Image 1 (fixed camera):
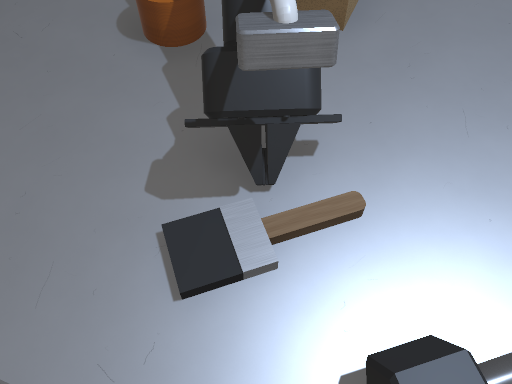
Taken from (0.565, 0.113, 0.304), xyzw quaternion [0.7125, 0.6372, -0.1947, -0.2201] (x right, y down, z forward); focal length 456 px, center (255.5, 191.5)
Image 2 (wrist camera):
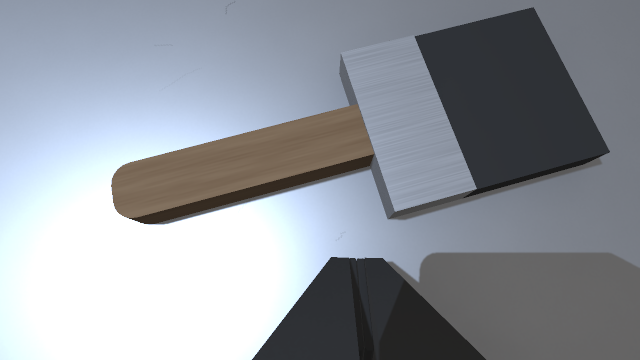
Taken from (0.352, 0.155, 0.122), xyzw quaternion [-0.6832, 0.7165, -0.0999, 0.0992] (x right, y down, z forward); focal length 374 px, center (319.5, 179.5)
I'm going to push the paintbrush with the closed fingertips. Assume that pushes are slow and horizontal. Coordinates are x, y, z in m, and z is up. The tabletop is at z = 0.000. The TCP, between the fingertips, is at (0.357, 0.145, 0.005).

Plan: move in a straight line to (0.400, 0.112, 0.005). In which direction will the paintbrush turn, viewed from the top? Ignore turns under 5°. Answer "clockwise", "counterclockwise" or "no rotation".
counterclockwise

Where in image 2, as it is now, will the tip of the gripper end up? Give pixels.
(443, 134)

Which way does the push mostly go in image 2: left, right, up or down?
up
